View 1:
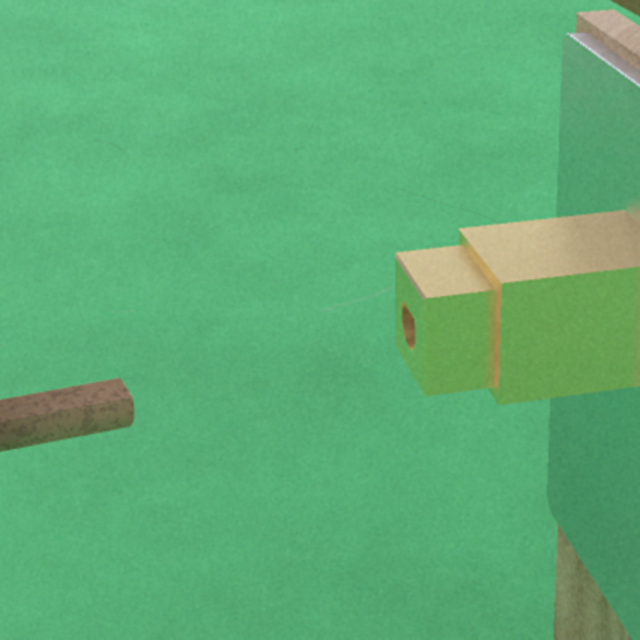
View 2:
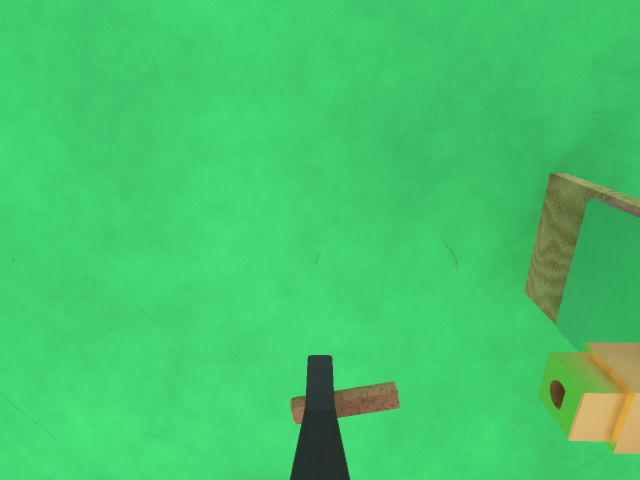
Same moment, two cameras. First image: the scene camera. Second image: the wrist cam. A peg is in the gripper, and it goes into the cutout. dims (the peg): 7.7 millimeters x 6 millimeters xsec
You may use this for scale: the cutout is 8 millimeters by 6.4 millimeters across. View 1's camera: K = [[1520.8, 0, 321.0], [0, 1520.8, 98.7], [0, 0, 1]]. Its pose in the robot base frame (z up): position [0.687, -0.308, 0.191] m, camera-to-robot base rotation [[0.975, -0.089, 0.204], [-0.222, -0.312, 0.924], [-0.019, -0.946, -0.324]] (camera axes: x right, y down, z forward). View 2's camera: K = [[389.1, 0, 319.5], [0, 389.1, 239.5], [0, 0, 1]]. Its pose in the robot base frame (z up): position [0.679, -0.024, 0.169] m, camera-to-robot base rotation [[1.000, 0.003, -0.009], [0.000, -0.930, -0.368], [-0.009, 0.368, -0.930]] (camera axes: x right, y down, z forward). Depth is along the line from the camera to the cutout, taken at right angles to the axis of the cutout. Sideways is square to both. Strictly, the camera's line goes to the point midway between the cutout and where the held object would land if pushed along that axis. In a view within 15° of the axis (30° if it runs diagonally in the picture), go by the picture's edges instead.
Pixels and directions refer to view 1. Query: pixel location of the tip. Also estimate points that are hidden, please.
(127, 400)
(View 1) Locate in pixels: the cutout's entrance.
(408, 323)
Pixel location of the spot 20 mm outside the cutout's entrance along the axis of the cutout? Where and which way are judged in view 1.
(281, 339)
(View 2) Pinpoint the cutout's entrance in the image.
(557, 394)
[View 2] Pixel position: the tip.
(397, 394)
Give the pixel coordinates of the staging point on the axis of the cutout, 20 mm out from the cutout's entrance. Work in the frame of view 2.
(486, 394)
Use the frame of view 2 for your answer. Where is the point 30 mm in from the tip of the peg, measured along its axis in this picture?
(298, 410)
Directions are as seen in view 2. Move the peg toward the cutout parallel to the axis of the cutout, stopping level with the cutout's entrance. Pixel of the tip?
(546, 395)
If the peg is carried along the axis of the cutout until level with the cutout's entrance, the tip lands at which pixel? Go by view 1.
(416, 362)
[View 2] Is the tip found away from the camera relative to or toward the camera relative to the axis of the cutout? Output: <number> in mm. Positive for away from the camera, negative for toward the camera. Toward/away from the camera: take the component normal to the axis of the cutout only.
6.4
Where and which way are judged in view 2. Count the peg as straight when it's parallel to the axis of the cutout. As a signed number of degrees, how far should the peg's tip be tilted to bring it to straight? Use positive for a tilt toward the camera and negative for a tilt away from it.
-5°
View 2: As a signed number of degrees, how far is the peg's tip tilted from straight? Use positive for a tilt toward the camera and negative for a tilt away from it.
+5°
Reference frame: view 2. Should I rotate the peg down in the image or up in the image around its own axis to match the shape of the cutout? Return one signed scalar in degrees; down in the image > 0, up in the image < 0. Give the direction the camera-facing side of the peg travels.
0
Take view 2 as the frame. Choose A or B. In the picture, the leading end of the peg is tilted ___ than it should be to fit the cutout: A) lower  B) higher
B
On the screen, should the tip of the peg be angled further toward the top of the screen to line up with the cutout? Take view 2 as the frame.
No
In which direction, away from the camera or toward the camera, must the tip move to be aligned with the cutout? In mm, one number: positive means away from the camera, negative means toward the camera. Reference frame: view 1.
1.8
